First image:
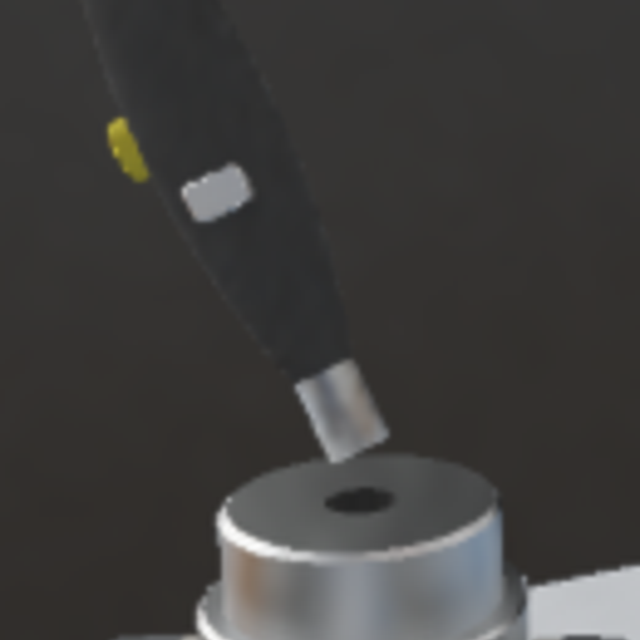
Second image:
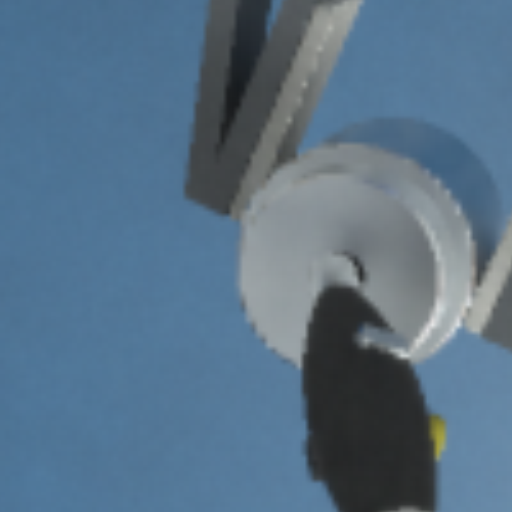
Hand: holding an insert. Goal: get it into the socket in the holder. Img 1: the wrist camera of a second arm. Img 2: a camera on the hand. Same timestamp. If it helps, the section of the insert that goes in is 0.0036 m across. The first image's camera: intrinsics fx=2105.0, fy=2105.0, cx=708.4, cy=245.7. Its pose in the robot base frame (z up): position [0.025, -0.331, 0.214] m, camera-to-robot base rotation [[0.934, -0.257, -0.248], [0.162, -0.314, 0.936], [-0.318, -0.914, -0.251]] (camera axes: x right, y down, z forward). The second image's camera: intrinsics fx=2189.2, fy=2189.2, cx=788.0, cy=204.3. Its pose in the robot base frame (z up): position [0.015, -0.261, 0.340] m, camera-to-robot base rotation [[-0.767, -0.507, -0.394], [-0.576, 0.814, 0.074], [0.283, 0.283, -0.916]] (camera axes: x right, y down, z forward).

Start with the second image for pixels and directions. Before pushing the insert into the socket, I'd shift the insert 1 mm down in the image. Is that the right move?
No. Swing the insert's back end 18° left and 19° up in the image, pivoting on its tip. Then make that move, and slide it straight in.
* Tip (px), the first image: (360, 448)
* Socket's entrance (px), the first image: (361, 501)
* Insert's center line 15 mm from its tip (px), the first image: (247, 211)
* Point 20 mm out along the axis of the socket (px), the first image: (346, 166)
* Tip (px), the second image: (331, 272)
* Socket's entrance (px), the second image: (339, 277)
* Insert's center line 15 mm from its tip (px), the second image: (357, 377)
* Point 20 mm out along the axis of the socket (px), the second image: (277, 334)
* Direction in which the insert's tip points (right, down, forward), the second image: [-0.30, -0.47, 0.83]
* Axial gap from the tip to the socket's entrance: 4 mm
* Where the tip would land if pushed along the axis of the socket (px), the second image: (341, 263)
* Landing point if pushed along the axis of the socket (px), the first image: (363, 508)

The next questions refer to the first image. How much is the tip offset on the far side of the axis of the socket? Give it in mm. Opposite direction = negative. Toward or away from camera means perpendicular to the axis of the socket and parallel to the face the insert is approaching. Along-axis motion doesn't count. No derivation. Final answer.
-1
